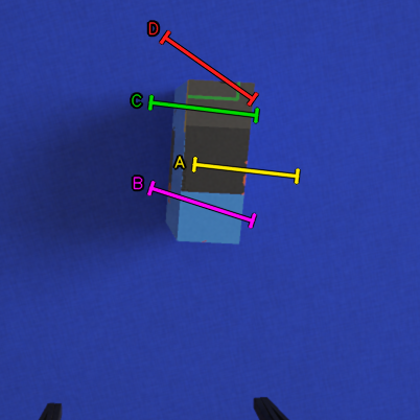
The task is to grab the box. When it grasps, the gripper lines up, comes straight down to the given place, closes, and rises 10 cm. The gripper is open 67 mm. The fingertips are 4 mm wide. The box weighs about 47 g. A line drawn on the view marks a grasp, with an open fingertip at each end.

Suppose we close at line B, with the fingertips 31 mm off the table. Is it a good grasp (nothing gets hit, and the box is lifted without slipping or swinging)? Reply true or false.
true
